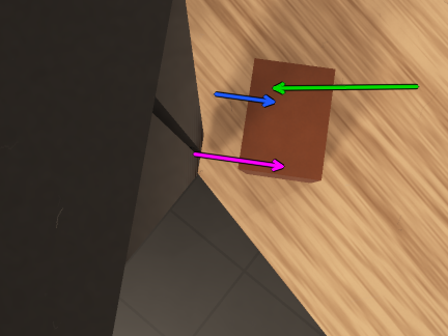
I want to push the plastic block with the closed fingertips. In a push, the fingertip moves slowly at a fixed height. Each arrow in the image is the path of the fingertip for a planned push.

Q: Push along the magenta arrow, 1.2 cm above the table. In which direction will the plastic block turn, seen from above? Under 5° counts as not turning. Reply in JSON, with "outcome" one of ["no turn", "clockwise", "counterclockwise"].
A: {"outcome": "counterclockwise"}
